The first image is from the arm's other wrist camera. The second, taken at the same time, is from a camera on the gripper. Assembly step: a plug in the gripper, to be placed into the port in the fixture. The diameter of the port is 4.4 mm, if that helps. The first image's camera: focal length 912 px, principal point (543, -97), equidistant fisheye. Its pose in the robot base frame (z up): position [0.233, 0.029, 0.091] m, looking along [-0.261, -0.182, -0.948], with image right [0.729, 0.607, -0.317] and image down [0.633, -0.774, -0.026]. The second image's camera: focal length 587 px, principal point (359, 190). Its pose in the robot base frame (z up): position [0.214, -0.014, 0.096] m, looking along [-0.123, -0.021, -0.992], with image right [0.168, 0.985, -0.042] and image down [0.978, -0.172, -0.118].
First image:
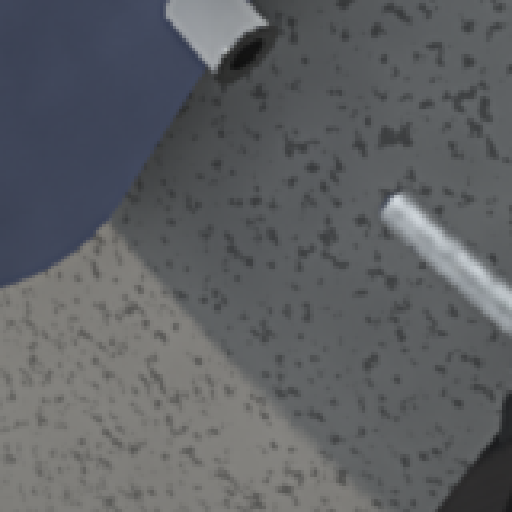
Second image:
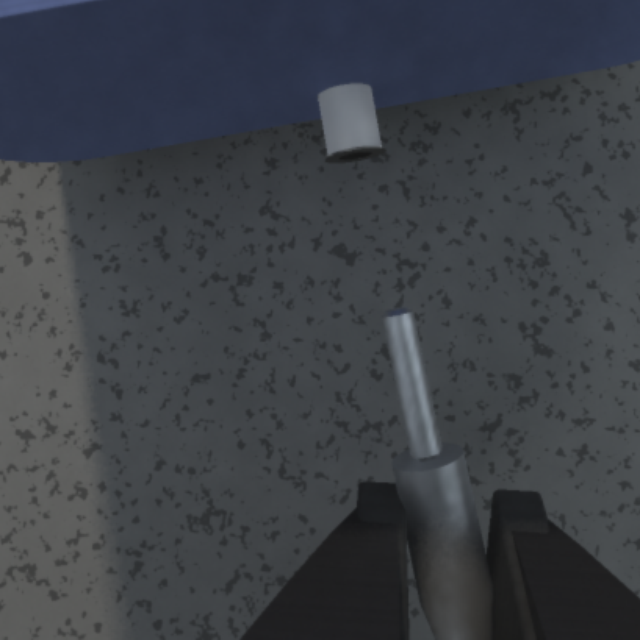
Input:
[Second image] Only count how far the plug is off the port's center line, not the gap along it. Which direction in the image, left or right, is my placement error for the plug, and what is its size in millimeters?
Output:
Right, 1.8 mm
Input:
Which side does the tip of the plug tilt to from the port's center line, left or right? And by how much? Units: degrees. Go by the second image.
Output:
2 degrees left
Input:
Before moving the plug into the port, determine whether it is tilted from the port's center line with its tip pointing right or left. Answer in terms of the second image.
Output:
left
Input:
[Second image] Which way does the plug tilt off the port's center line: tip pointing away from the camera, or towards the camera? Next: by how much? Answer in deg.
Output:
1 degree towards
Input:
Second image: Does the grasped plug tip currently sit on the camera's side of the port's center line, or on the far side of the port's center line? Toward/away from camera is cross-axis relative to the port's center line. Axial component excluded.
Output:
camera's side
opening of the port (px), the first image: (246, 54)
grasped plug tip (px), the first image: (388, 198)
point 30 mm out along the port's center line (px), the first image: (463, 277)
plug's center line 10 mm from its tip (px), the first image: (471, 274)
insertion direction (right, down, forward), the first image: [-0.73, -0.63, 0.26]
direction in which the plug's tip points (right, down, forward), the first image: [-0.75, -0.61, 0.25]
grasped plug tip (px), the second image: (396, 309)
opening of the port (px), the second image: (355, 155)
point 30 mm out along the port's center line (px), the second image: (395, 385)
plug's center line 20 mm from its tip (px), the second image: (430, 473)
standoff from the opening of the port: 2.05 cm
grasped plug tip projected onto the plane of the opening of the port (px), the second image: (368, 150)
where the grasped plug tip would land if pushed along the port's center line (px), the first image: (242, 44)
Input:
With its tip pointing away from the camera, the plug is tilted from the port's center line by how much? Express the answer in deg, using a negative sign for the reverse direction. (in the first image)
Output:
0
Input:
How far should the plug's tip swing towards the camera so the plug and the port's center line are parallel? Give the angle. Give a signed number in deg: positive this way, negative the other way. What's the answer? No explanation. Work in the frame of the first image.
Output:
0
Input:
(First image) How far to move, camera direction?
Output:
2.8 mm away from the camera.
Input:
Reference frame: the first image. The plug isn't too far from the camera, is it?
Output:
No, it isn't.
